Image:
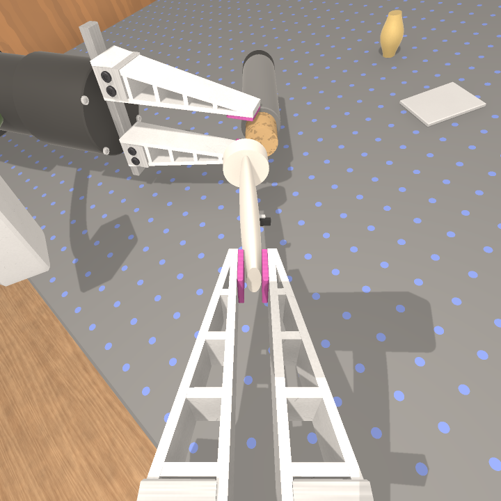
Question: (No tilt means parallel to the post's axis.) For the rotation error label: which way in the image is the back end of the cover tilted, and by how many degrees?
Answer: Right, 3°
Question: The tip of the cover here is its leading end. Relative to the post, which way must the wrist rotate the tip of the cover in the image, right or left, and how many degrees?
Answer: Right, 3 degrees
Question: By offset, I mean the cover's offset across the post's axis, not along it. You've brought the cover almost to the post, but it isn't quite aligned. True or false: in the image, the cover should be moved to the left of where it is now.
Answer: False
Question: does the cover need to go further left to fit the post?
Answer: no
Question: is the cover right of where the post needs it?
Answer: no
